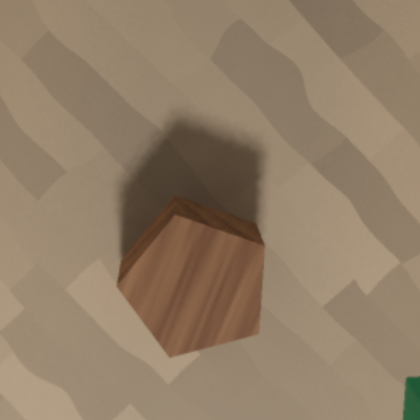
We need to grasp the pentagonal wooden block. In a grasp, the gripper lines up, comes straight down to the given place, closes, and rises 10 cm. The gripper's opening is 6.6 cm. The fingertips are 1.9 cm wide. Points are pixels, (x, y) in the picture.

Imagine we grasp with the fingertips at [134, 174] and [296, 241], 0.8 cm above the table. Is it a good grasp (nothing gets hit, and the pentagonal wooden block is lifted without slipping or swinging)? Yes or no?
Yes
